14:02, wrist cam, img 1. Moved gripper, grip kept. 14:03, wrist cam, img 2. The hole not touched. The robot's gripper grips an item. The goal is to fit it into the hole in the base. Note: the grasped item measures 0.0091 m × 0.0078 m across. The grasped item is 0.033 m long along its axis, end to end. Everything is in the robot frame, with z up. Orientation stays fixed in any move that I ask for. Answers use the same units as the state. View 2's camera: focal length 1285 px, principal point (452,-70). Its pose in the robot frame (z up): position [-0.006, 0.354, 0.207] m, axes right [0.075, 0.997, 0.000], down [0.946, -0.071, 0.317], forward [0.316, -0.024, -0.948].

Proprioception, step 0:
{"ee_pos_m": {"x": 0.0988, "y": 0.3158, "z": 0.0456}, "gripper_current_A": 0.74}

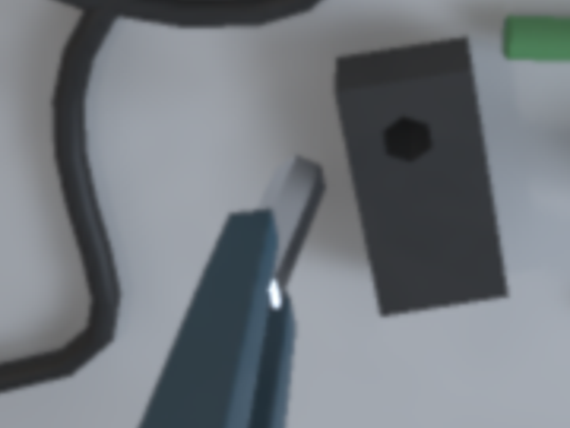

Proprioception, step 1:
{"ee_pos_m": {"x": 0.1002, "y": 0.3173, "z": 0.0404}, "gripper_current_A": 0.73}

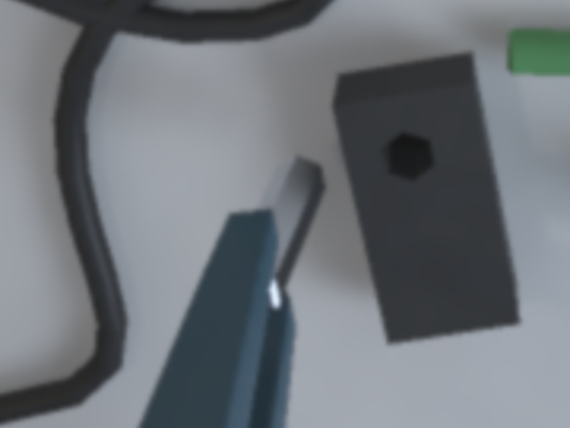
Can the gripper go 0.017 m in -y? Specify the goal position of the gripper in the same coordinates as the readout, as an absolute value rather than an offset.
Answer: {"x": 0.1002, "y": 0.3003, "z": 0.0404}

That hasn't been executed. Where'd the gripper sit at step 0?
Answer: {"x": 0.0988, "y": 0.3158, "z": 0.0456}

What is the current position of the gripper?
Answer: {"x": 0.1002, "y": 0.3173, "z": 0.0404}

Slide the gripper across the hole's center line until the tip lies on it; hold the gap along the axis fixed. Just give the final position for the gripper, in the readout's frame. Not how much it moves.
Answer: {"x": 0.0988, "y": 0.3352, "z": 0.0404}
